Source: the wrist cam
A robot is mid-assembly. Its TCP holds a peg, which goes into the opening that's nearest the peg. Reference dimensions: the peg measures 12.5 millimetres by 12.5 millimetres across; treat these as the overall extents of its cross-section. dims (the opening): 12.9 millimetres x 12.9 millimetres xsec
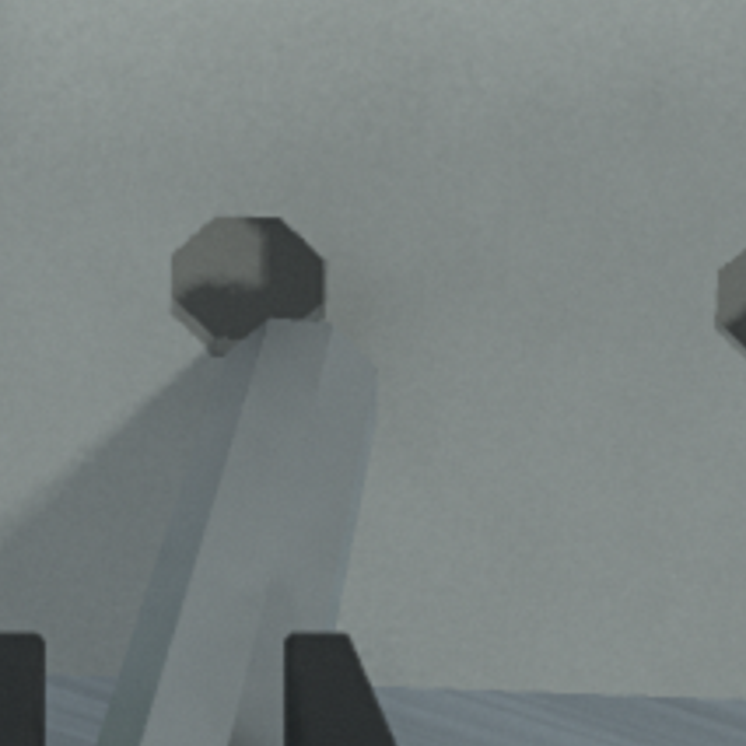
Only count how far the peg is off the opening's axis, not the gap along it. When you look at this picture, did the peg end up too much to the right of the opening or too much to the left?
right
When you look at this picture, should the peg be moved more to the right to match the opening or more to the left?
left
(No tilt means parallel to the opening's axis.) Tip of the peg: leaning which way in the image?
Right
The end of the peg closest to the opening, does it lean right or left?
It leans right.
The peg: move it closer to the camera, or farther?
Closer
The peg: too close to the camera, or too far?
Too far
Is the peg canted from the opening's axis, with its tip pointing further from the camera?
yes
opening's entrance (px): [247, 287]
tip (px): [300, 390]
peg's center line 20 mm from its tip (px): [265, 524]
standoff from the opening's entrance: 6.2 mm
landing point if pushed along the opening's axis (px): [300, 350]
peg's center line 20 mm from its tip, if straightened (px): [299, 535]
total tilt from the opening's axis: 8 deg
